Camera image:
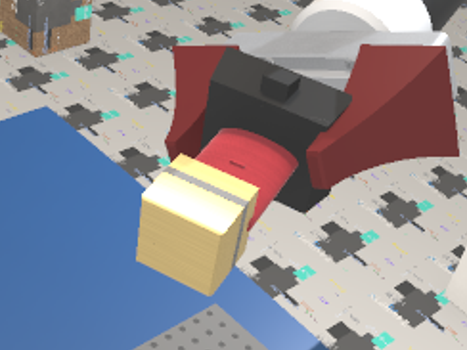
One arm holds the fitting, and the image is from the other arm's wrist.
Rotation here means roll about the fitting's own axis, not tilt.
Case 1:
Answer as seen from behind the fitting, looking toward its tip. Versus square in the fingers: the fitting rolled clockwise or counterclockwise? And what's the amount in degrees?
Counterclockwise, 24.3 degrees
